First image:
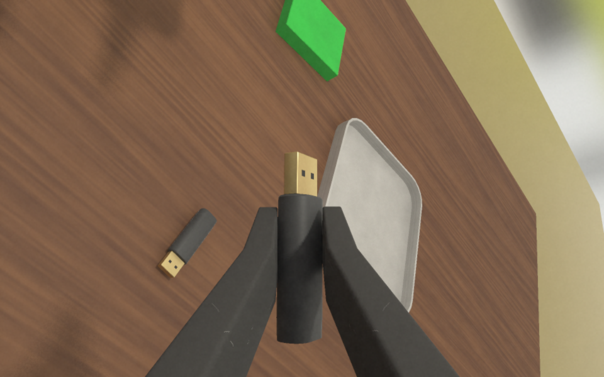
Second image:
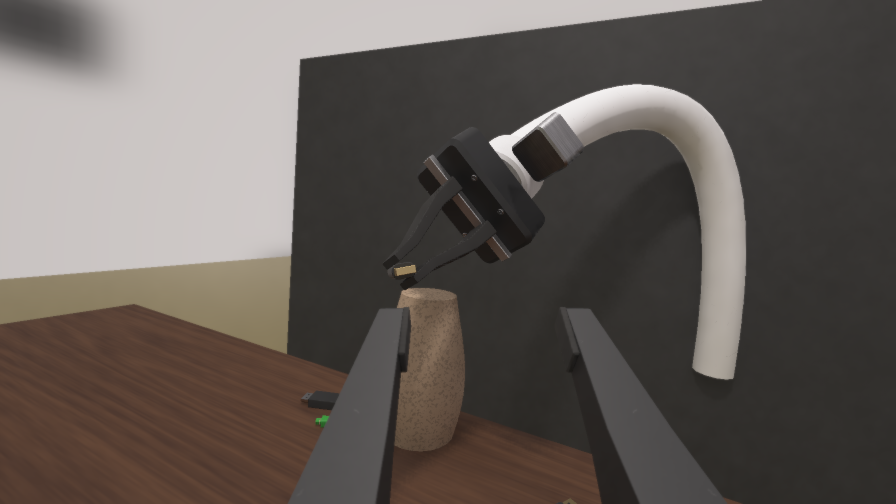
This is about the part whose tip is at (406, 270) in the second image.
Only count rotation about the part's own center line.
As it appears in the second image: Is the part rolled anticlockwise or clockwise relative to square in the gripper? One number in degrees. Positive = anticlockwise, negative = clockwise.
-30
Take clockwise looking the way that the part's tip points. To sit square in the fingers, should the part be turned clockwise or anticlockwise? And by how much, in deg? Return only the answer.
30° clockwise
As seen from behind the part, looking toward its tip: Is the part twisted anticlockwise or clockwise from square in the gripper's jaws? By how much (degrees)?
30° anticlockwise
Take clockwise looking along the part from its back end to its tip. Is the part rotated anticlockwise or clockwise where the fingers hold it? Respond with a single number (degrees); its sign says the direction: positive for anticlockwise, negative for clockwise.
30
